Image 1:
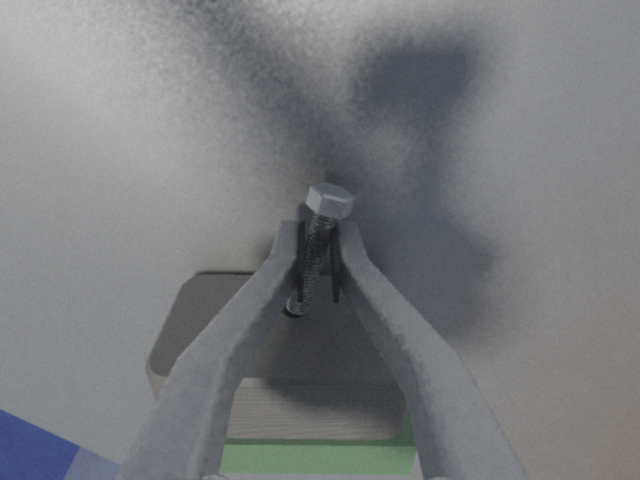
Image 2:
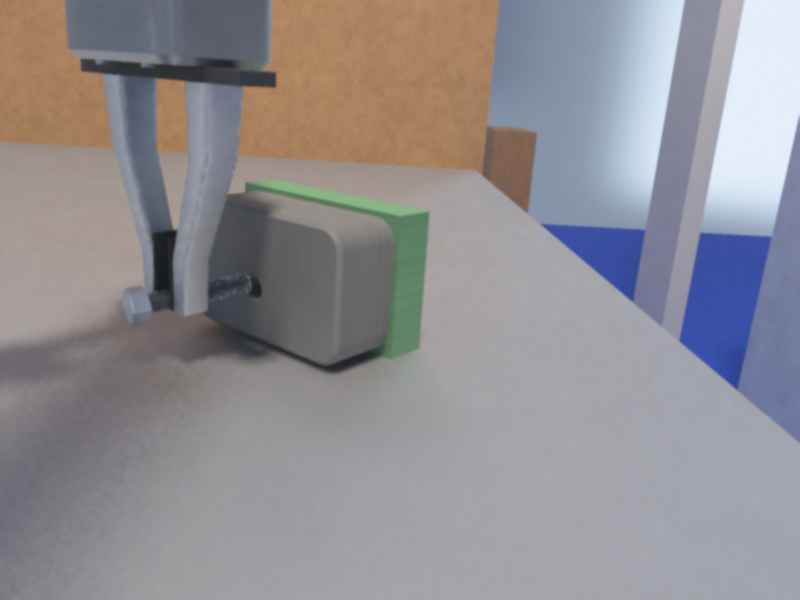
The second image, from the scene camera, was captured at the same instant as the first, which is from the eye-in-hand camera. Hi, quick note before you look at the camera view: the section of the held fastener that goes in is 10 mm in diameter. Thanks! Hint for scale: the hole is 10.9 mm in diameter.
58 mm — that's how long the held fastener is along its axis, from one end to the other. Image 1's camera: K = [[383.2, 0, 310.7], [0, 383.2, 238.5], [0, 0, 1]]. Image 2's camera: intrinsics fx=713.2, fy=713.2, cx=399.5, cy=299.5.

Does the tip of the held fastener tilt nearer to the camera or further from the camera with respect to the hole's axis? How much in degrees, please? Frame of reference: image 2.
16 degrees nearer
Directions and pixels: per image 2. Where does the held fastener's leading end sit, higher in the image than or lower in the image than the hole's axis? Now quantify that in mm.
3.4 mm higher
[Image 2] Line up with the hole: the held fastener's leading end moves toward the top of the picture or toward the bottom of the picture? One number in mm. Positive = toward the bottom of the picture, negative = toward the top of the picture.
3.4
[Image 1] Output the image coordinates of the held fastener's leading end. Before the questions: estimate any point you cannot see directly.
(296, 308)
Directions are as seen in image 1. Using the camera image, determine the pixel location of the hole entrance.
(294, 308)
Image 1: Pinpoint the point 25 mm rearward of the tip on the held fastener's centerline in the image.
(311, 261)
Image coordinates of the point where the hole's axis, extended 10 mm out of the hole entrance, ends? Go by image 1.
(294, 291)
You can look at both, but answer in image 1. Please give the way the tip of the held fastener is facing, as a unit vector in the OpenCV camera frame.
[-0.26, 0.86, 0.44]
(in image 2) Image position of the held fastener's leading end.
(247, 282)
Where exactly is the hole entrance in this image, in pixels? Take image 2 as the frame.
(253, 288)
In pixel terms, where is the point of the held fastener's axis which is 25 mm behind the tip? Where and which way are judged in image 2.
(198, 293)
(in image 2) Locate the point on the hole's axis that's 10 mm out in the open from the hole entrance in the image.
(237, 291)
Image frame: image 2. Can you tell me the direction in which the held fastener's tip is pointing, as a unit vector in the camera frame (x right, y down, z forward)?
[0.81, -0.21, 0.55]
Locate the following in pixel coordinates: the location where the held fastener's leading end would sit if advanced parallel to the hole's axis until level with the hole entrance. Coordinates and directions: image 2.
(252, 281)
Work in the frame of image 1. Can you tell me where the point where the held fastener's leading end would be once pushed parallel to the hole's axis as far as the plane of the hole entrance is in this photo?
(296, 313)
